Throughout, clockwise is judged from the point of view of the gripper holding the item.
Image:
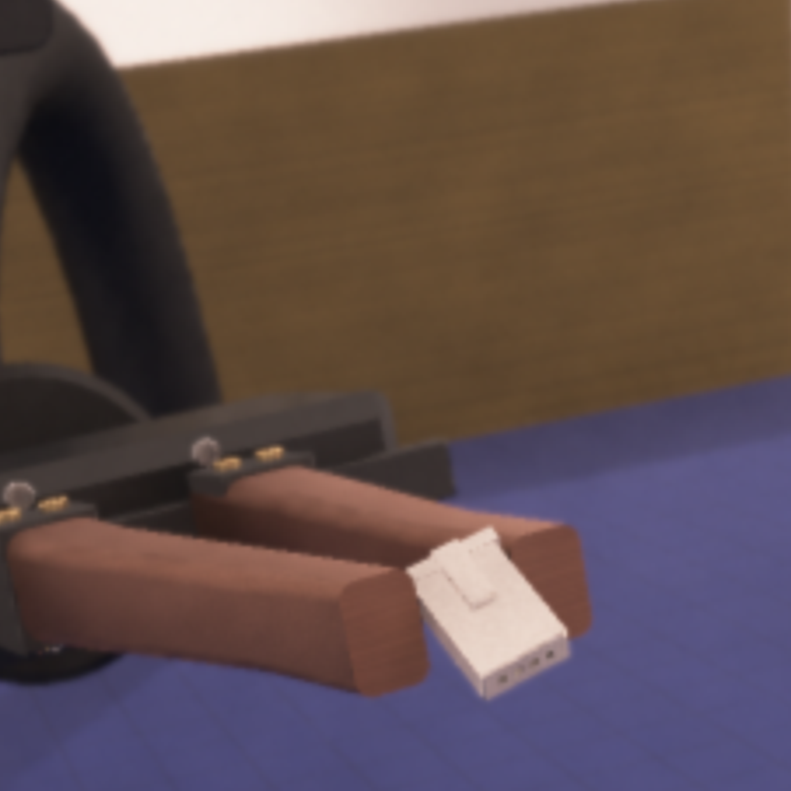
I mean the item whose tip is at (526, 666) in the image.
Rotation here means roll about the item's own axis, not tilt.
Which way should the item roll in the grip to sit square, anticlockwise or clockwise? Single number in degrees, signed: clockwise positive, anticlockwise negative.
-17
